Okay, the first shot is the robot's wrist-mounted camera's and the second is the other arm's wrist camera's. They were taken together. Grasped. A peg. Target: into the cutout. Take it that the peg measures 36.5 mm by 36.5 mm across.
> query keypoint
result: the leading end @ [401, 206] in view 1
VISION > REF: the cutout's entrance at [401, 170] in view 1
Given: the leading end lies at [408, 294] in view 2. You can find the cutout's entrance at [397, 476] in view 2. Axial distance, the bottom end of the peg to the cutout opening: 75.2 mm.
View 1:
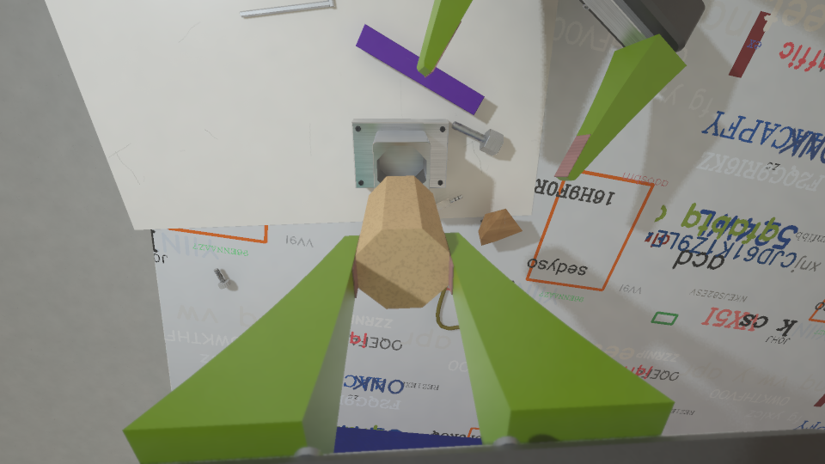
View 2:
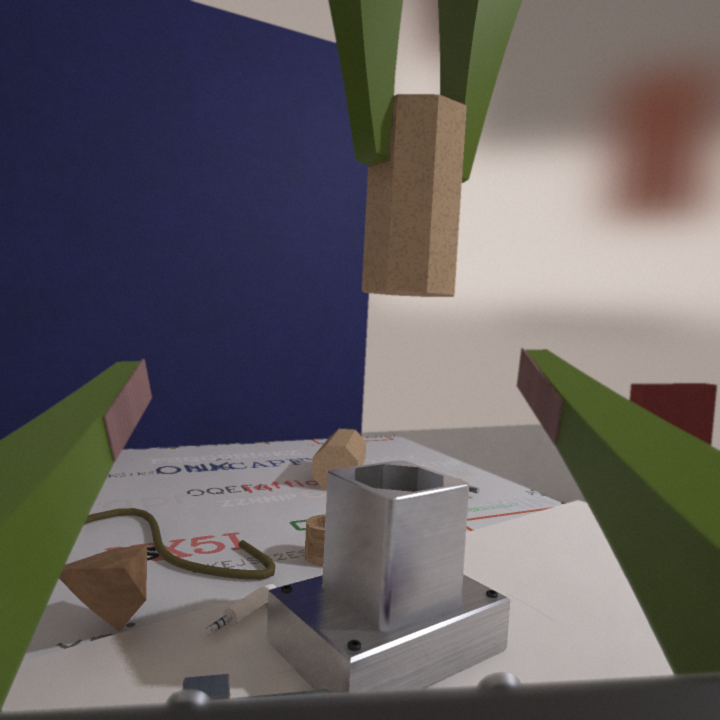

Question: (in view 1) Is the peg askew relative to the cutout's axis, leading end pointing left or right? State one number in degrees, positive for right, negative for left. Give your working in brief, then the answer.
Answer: Leading end at [401, 206]
50 mm back along its center line: [402, 246]
If it were straight, that would be at [402, 246]
The difference has a component of 0.0 px right
At about 2.22 px/mm, that's 0.0 / 2.22 = 0.0 mm
Its back end leans asin(0.0 / 50) = 0° that way
=> 0
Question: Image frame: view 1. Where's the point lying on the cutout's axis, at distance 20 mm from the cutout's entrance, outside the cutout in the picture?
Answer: [402, 178]
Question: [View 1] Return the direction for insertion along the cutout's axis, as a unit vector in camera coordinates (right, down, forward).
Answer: [-0.05, -0.43, 0.90]
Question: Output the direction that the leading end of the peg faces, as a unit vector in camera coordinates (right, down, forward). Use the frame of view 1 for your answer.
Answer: [-0.05, -0.43, 0.90]
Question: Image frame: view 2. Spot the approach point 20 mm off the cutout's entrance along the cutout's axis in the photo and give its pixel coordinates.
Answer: [400, 428]
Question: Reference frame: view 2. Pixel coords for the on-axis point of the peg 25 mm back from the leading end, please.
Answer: [412, 231]
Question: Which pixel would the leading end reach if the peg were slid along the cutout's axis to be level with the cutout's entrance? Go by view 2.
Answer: [397, 475]
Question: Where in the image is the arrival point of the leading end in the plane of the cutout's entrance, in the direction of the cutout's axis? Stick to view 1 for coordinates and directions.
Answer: [400, 172]
